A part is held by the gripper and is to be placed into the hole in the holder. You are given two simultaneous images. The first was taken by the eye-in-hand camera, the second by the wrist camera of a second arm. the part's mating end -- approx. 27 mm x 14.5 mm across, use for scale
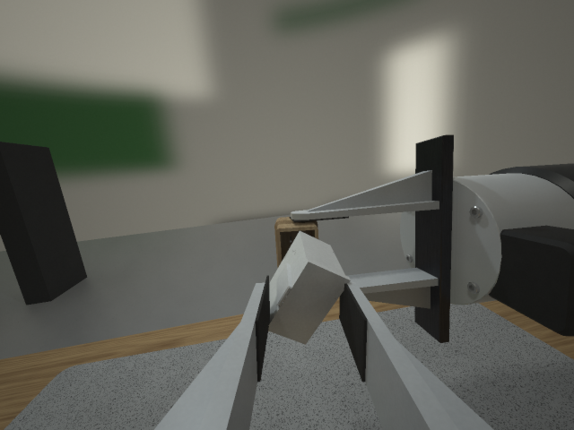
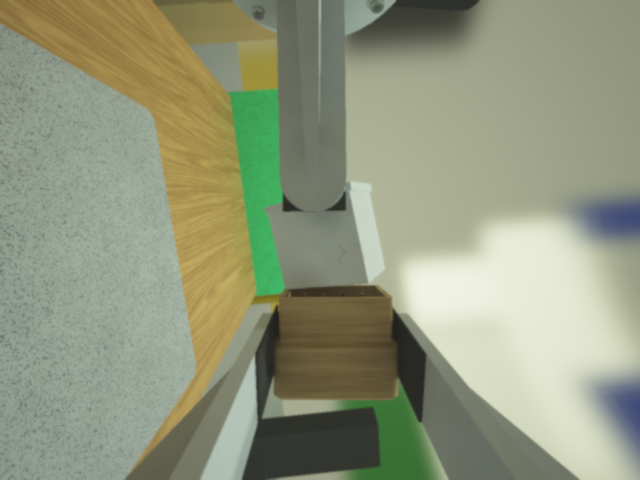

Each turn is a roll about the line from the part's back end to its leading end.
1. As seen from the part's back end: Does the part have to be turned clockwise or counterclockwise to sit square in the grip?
counterclockwise
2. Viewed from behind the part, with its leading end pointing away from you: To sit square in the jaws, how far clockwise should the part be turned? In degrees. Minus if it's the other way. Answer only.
-29
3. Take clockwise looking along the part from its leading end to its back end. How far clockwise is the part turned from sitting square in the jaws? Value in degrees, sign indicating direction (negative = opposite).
-29
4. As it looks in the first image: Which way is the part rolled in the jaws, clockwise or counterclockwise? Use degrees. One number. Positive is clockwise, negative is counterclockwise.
+29
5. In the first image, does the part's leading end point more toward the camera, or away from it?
away
